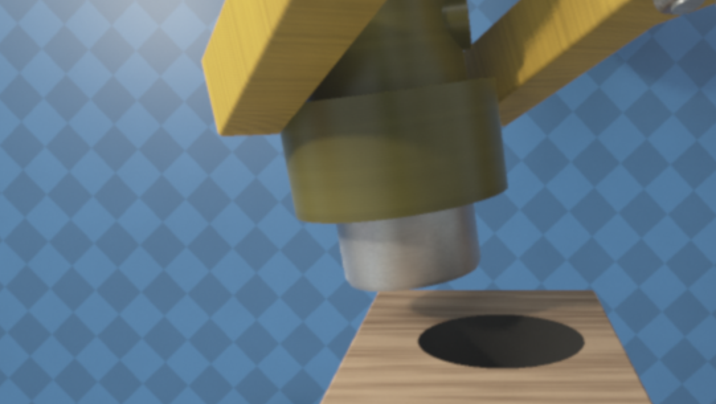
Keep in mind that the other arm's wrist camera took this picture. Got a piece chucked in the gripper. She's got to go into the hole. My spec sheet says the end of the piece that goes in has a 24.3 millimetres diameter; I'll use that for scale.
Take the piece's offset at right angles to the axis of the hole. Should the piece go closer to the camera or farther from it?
Closer

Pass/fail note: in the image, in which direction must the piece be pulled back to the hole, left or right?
Right

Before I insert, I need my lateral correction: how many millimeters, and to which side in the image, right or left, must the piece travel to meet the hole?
15 mm, right

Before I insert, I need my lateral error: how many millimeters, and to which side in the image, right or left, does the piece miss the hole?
15 mm, left

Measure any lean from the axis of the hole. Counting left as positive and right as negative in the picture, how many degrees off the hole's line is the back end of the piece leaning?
7°
